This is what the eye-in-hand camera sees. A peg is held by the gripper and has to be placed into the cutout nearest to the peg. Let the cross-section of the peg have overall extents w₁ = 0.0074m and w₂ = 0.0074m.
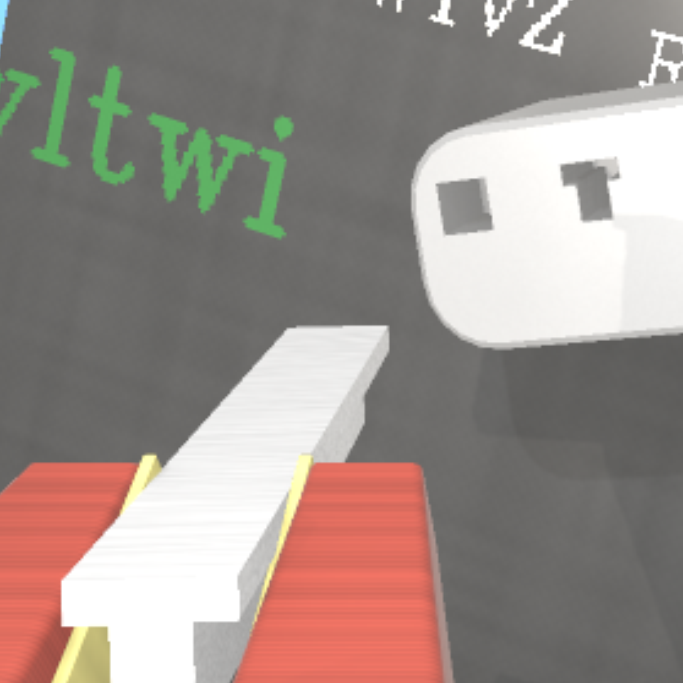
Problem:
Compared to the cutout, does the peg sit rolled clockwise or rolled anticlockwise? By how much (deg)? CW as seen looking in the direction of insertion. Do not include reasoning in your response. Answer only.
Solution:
clockwise, 8°
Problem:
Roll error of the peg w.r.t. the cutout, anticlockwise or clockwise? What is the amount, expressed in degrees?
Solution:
clockwise, 8°
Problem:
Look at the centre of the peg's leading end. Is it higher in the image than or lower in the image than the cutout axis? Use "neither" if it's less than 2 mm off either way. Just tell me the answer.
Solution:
neither
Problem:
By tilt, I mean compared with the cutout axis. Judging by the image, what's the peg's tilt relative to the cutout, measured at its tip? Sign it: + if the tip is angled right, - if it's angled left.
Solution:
-16°
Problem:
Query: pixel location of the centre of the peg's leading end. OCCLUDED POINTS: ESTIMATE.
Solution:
(339, 375)
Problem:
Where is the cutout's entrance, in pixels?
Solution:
(592, 191)
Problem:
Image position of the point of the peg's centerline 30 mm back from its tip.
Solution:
(203, 584)
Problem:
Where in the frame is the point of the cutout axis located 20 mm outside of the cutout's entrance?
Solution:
(549, 220)
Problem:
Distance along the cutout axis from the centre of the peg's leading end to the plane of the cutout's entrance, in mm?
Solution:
76 mm
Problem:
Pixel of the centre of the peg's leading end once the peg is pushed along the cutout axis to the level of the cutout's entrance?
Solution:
(602, 189)
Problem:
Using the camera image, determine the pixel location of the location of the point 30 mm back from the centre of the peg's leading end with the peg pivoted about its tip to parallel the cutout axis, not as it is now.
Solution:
(43, 583)
